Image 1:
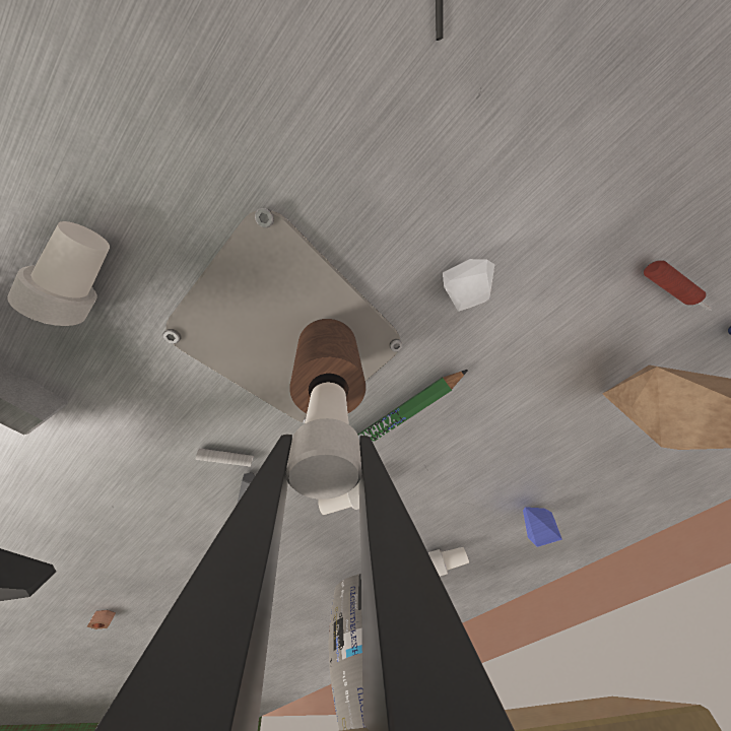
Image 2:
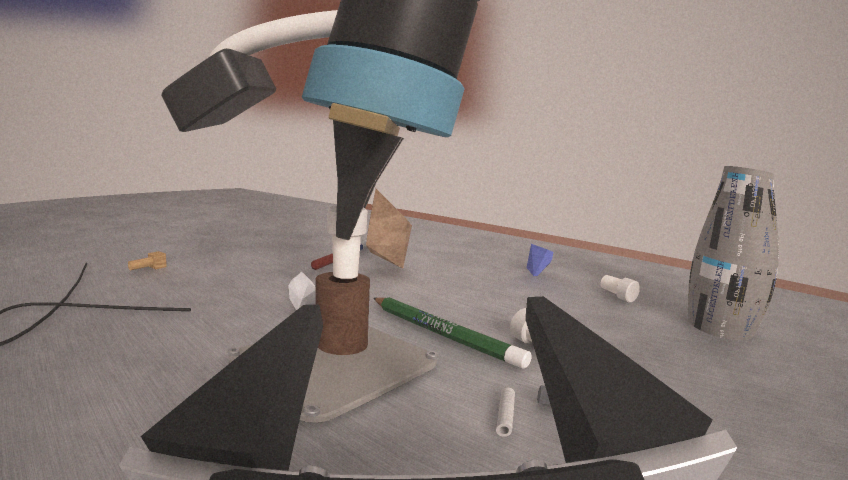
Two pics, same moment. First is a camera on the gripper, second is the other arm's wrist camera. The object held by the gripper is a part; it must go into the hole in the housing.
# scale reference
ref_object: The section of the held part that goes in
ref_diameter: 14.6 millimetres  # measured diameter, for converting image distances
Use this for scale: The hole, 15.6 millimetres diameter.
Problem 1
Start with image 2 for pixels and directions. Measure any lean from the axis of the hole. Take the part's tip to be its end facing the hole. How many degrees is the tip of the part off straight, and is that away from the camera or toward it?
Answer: 2°, away from the camera

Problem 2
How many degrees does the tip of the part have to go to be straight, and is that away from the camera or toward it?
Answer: 2°, toward the camera

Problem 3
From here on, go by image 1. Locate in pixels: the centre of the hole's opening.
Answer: [328, 390]

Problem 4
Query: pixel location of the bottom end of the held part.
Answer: [328, 396]

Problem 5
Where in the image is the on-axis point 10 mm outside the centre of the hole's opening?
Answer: [329, 406]

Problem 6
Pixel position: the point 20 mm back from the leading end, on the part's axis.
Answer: [326, 434]

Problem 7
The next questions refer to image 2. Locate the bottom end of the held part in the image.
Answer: [345, 274]

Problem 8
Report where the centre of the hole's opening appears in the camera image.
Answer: [342, 278]

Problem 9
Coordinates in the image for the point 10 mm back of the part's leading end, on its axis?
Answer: [346, 256]

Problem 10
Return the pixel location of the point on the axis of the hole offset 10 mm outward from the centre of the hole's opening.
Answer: [343, 260]

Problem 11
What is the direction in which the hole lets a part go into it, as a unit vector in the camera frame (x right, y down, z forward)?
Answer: [-0.07, 0.98, 0.18]

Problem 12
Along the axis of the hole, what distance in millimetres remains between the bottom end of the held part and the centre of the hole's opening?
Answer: 2.4 mm

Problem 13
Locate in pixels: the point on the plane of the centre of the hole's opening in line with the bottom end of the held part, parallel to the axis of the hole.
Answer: [345, 279]

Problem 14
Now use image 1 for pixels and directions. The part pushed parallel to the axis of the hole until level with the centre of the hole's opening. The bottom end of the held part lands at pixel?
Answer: [328, 392]

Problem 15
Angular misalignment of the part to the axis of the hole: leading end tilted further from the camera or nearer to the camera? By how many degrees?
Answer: 0°
